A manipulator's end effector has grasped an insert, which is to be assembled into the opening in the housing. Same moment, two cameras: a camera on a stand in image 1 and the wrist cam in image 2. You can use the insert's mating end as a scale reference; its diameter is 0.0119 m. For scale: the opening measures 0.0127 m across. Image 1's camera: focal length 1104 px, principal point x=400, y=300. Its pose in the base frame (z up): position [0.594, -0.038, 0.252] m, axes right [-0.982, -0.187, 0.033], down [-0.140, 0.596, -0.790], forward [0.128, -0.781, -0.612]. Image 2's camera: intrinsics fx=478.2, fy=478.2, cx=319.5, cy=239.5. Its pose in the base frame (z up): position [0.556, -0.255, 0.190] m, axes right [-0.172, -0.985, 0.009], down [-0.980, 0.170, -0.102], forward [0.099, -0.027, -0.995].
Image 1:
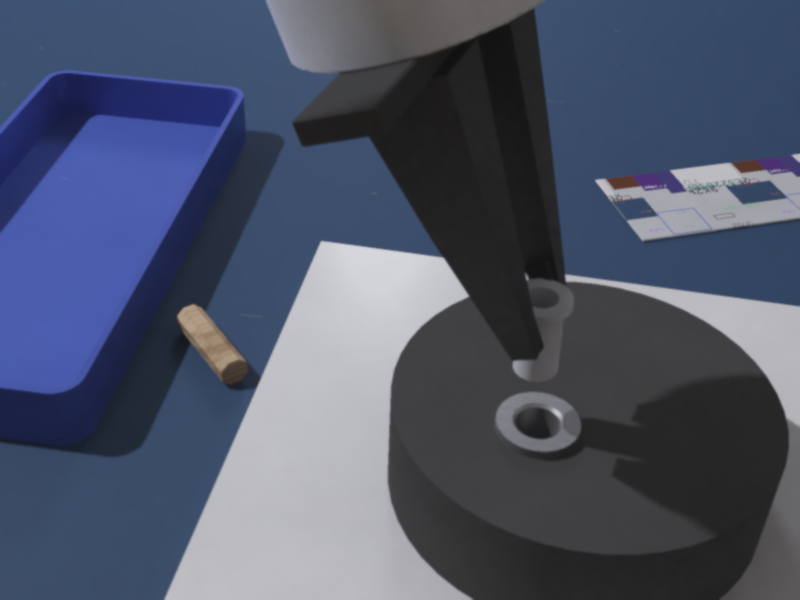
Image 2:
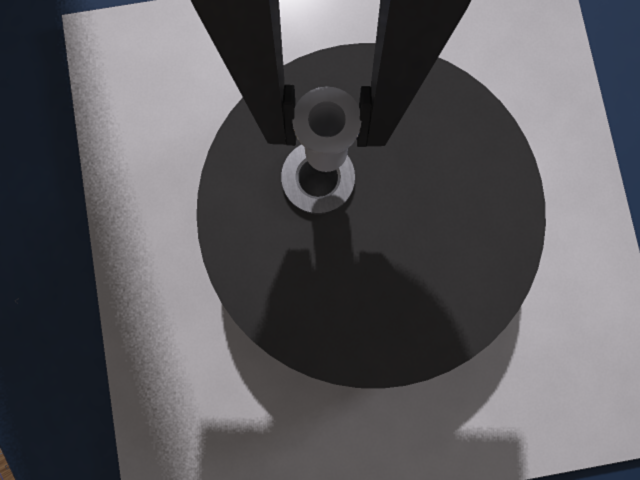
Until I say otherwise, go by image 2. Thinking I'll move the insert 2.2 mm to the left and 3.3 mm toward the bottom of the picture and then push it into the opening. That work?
Yes. It's already straight, so go ahead.
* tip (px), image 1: x=535, y=366
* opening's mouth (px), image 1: x=538, y=420
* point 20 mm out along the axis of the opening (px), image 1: x=546, y=365
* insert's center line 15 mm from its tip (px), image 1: x=539, y=323
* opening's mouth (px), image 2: x=318, y=176
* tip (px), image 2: x=326, y=151
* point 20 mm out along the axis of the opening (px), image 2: x=318, y=159
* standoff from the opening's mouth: 16.7 mm
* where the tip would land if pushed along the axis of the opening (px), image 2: x=325, y=166
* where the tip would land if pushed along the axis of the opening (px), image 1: x=528, y=412
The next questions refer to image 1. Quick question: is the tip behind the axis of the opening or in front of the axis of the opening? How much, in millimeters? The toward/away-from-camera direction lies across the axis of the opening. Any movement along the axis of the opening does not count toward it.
2.7 mm behind
